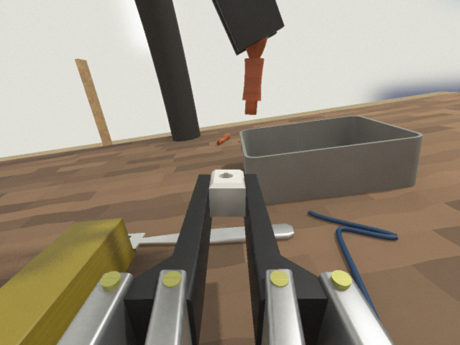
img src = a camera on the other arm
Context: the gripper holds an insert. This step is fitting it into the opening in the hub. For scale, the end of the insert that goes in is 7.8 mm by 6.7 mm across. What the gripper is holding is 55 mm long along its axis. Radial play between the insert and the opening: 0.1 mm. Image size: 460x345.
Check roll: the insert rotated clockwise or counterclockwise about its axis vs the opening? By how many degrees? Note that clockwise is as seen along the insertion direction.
Unclear from this view: probably between 31° clockwise and 3° counterclockwise. A closer look or another angle would help.
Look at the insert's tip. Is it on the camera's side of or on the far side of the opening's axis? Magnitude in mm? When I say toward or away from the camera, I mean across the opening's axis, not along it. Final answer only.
30.6 mm to the far side
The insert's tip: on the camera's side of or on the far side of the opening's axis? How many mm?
30.6 mm to the far side
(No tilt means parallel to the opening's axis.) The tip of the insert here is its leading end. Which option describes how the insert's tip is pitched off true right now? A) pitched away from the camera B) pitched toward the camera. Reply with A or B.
B
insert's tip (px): [250, 114]
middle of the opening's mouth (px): [225, 175]
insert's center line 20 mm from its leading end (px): [253, 76]
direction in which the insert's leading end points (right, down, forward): [-0.05, 0.96, 0.27]
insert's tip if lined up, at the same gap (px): [225, 122]
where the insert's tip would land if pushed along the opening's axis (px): [249, 157]
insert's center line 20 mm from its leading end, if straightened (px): [251, 76]
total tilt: 5°
